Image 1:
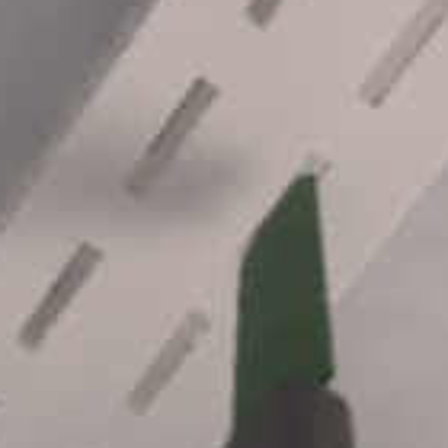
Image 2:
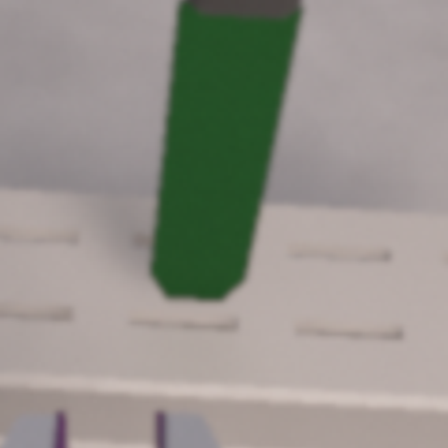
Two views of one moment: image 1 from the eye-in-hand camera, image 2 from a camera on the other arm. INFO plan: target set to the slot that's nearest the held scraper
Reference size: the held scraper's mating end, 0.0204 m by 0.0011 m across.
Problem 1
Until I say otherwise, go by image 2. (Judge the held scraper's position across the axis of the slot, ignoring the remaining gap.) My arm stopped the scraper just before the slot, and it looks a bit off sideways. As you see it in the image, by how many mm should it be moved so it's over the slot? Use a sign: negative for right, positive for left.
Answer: +1.5 mm
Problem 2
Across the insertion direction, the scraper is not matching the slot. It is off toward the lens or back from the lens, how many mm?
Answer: Back from the lens, 2.5 mm.
